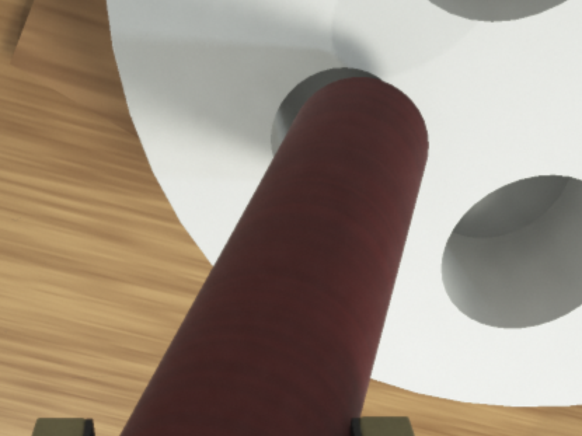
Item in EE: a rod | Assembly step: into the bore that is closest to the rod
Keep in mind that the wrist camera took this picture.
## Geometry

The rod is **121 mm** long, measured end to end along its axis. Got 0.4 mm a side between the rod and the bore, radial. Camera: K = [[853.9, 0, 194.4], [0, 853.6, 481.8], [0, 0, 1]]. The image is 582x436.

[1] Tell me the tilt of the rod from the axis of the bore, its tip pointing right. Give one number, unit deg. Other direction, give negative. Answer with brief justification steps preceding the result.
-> Tip at (357, 149)
50 mm back along its center line: (311, 265)
If it were straight, that would be at (374, 271)
The difference has a component of 61.8 px left
At about 5.78 px/mm, that's 61.8 / 5.78 = 10.7 mm
Its tail end leans asin(10.7 / 50) = 12° that way, so its tip points right
Answer: 12

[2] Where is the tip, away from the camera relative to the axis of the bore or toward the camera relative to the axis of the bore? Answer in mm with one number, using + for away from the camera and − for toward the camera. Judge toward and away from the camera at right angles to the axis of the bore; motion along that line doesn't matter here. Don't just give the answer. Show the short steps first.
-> Tip at (357, 149), bore at (337, 137)
Gap along the axis ≈ 14.7 mm
Pushed straight in, it lands at (353, 122)
Its miss has a component of 11.8 px toward the camera
Scale that way ≈ 4.27 px/mm
Offset = 11.8 / 4.27 = 2.8 mm
Answer: -2.8
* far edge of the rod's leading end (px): (363, 214)
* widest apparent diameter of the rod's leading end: 140 px
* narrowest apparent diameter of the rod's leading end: 137 px
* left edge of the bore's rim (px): (271, 150)
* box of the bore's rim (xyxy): [271, 68, 405, 199]
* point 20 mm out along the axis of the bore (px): (341, 176)
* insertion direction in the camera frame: [0.08, -0.70, 0.71]
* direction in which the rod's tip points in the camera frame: [0.29, -0.68, 0.68]
